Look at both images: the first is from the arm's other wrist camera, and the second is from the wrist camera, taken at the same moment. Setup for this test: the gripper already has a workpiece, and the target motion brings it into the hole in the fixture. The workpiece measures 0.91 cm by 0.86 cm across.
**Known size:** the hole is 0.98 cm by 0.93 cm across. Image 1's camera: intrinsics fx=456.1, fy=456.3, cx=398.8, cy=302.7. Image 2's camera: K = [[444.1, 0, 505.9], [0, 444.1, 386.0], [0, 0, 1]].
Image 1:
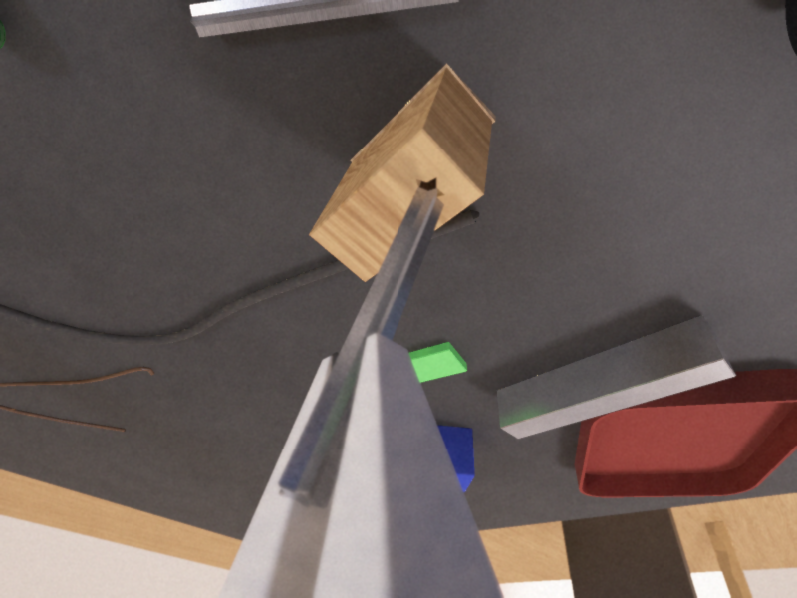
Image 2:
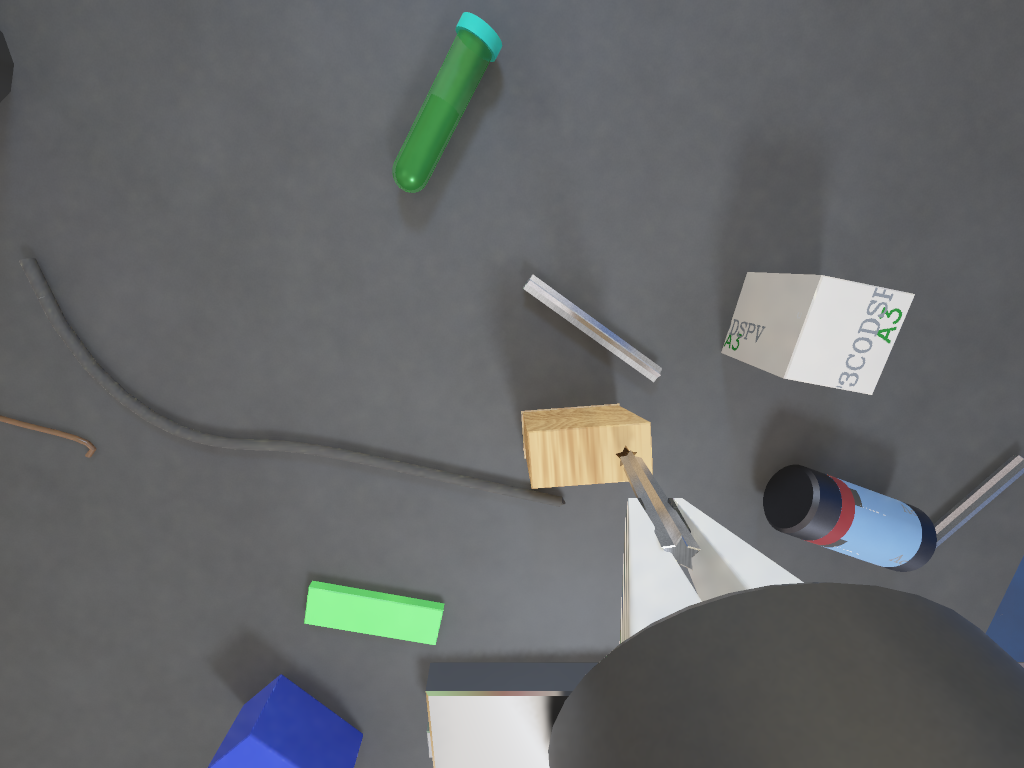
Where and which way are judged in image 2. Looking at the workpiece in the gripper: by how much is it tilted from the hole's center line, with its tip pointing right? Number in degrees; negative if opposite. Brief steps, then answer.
Tip at (630, 460)
50 mm back along its center line: (651, 500)
If it were straight, that would be at (674, 500)
The difference has a component of 21.7 px left
At about 3.13 px/mm, that's 21.7 / 3.13 = 6.9 mm
Its back end leans asin(6.9 / 50) = 8° that way, so its tip points right
Answer: 8

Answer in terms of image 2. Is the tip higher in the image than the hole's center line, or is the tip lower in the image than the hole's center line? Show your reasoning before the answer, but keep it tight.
Tip at (630, 460), hole at (626, 456)
Gap along the axis ≈ 4.1 mm
Pushed straight in, it lands at (627, 458)
Its miss has a component of 1.4 px toward the bottom of the picture
Scale that way ≈ 2.23 px/mm
Offset = 1.4 / 2.23 = 0.6 mm
Answer: Lower

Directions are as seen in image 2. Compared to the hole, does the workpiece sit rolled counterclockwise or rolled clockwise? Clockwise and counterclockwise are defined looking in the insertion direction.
Clockwise

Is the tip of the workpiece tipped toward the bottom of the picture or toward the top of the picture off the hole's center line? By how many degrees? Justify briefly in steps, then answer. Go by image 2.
Tip at (630, 460)
50 mm back along its center line: (651, 500)
If it were straight, that would be at (674, 500)
The difference has a component of 0.1 px toward the bottom of the picture
At about 3.04 px/mm, that's 0.1 / 3.04 = 0.0 mm
Its back end leans asin(0.0 / 50) = 0° that way
Answer: 0°
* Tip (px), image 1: (429, 198)
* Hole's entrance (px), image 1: (428, 191)
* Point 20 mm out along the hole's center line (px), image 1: (417, 228)
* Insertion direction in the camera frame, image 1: [0.19, -0.67, 0.72]
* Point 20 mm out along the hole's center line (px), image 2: (640, 469)
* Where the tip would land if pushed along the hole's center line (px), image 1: (431, 191)

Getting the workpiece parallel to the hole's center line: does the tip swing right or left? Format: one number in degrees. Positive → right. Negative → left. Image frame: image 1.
-5

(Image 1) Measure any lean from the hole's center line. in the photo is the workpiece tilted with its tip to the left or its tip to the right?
right
